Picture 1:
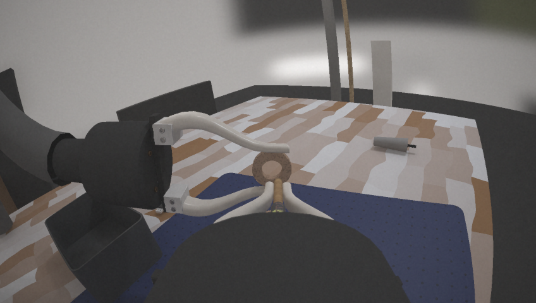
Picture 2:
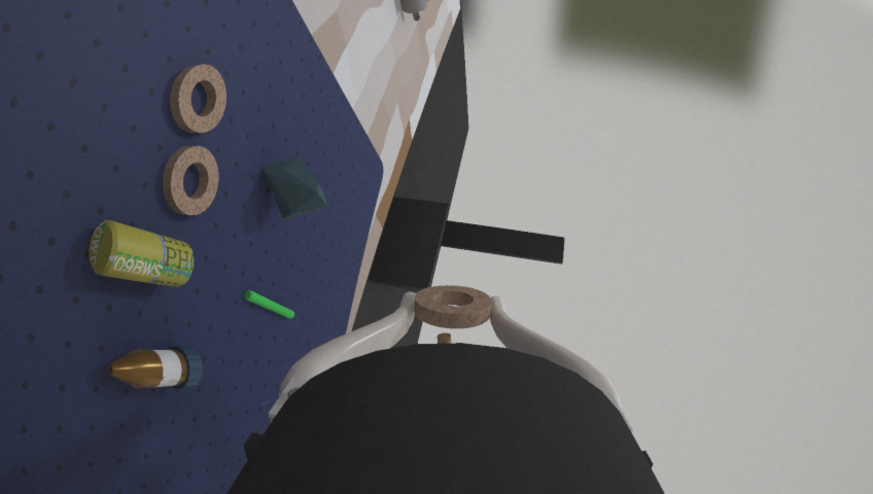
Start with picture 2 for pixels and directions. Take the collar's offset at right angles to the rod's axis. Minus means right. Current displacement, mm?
-4.9 mm
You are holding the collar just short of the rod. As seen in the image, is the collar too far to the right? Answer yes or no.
Yes
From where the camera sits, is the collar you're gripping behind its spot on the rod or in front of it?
In front
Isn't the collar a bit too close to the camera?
Yes
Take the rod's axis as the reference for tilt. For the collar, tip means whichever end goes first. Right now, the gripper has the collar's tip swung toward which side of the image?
Left
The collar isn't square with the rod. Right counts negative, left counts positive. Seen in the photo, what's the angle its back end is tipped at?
-8°
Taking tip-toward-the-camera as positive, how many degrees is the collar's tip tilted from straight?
-3 degrees
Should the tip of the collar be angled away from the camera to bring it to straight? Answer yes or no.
no
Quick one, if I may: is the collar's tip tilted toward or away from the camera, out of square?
Away
